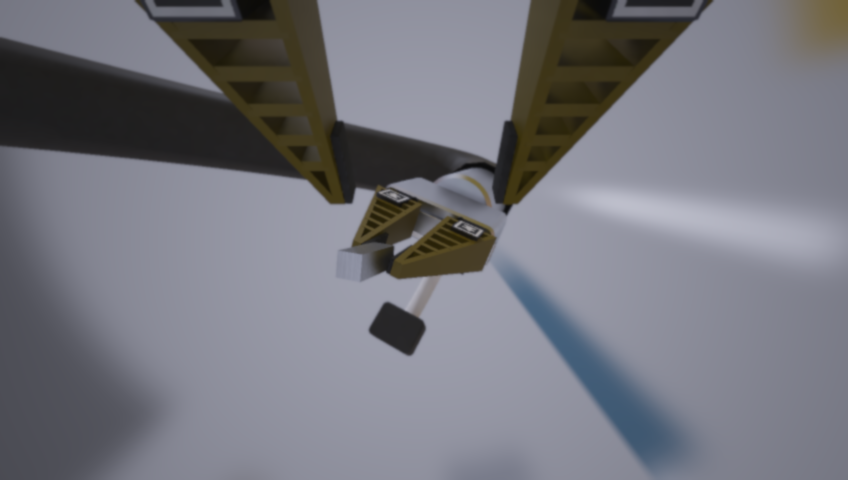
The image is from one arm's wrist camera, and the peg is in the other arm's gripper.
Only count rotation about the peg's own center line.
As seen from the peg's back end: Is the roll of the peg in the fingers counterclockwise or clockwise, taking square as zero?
Clockwise
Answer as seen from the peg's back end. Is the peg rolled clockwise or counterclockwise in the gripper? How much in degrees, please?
Clockwise, 16.2°
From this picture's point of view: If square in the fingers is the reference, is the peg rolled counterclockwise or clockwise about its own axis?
Counterclockwise
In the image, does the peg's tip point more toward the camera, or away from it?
Toward
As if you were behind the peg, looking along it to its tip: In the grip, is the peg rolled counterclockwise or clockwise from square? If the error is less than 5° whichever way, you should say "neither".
Clockwise
